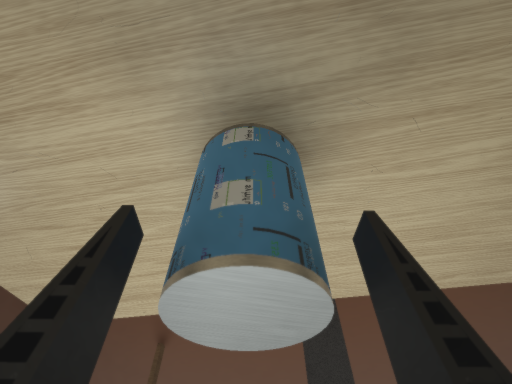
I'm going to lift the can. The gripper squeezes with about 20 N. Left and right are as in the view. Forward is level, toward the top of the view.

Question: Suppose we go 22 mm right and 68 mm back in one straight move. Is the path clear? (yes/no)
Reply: no
